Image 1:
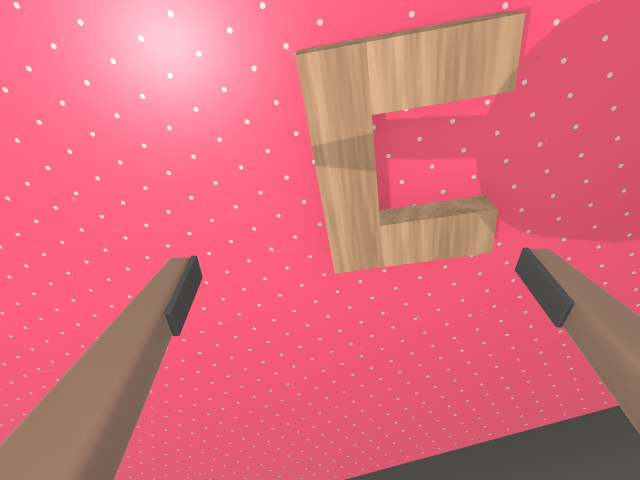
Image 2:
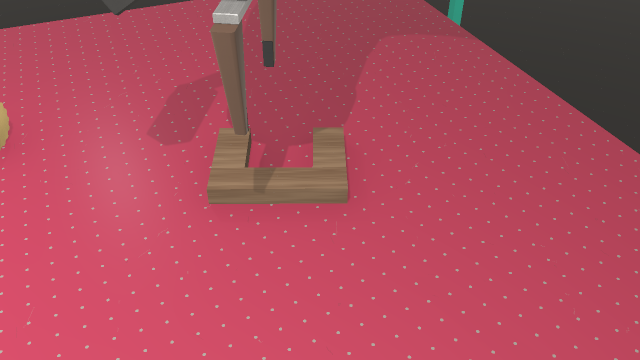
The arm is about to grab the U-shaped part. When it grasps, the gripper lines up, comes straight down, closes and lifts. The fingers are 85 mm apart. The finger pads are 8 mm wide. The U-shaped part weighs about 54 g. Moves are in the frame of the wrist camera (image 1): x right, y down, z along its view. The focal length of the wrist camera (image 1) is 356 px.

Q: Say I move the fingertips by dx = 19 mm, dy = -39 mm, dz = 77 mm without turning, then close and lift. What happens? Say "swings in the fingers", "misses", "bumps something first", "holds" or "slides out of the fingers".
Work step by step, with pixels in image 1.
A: Open fingertips: [292, 172] and [468, 168]
Their height above the table: 5 mm
Way in: clear.
The fingers overlap it by 10 mm from their tips.
Width at the pads: 27 mm
Once gripped, the pads press on it about 5° from head-on.
Weight: about 54 g
Center of mass: [391, 166], 22 mm horizontally from the middle of where it's gripped
The pads can hold that.
Answer: holds

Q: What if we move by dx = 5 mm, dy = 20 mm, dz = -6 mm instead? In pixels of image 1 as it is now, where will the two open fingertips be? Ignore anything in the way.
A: [213, 346] and [552, 338]

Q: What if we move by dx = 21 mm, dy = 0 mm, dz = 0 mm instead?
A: [276, 266] and [594, 258]
